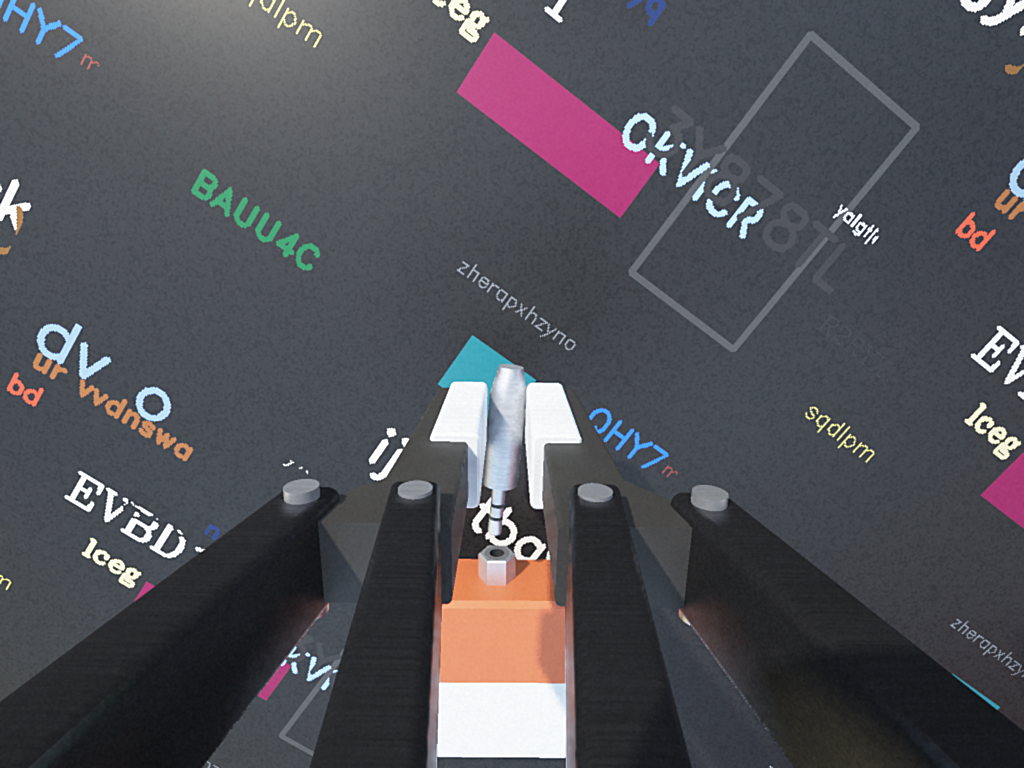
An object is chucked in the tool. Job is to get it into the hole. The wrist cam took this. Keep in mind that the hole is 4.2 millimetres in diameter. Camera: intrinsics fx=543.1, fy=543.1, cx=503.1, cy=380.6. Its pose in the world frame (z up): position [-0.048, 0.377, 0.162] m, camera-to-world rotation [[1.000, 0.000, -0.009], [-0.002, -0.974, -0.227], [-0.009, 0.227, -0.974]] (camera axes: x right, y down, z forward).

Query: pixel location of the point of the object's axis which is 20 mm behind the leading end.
(501, 460)
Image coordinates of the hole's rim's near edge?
(496, 557)
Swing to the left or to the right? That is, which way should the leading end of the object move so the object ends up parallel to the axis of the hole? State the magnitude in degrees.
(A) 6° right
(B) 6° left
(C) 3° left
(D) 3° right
A
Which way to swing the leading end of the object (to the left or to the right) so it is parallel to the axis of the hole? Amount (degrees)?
6° right
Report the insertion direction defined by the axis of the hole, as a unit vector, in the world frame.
[0.00, -1.00, 0.00]
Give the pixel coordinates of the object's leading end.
(494, 533)
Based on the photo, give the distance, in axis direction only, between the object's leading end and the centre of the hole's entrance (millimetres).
11
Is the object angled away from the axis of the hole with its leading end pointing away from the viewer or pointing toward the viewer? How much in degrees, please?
0°
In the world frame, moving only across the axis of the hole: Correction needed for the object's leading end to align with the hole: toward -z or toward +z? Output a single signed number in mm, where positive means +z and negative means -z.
-9
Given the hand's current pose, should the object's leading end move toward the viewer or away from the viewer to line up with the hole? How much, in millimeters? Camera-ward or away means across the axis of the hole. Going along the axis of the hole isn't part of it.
9 mm away
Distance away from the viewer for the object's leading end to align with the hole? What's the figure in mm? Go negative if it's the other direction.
9
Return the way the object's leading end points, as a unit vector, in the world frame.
[-0.10, -1.00, 0.00]
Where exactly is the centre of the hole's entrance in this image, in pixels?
(496, 552)
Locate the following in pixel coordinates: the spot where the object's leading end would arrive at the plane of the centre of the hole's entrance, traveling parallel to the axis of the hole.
(494, 570)
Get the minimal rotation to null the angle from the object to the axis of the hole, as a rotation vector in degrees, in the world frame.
[0, 0, 6]
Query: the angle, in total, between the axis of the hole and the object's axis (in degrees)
6
